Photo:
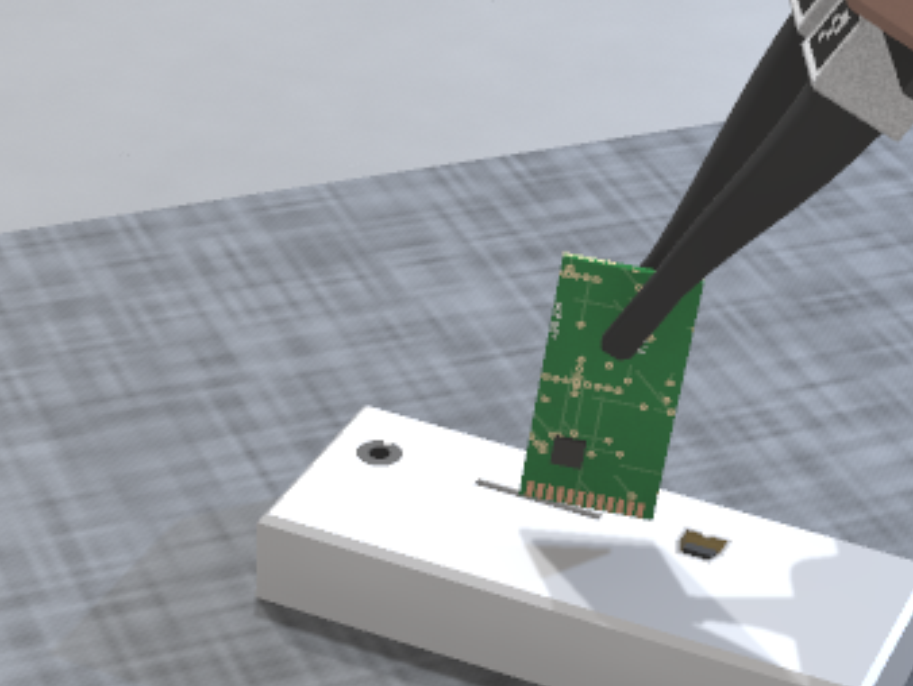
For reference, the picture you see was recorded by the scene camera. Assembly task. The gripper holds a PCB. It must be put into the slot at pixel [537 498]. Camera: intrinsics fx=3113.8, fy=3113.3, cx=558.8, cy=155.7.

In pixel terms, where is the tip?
[585, 506]

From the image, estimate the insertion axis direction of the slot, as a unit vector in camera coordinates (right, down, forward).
[-0.06, 0.88, 0.47]

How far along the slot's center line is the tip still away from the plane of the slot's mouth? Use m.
0.0056 m

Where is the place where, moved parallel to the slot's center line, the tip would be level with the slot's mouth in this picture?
[583, 529]

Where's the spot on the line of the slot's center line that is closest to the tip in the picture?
[538, 475]

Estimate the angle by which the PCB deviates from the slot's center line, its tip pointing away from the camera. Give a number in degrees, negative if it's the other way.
+4

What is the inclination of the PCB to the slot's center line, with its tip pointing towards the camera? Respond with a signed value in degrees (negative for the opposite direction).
-4

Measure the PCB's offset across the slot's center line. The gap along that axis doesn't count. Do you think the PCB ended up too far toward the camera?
Yes

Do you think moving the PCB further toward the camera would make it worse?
Yes

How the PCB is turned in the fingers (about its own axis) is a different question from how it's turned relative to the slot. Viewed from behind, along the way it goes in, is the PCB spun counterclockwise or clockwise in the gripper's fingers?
clockwise

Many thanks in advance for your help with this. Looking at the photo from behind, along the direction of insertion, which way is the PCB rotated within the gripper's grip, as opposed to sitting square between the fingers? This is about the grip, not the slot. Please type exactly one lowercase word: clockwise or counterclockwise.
clockwise

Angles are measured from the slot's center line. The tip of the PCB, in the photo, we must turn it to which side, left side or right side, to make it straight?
right

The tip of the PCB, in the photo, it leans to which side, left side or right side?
left

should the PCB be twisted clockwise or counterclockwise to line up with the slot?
clockwise
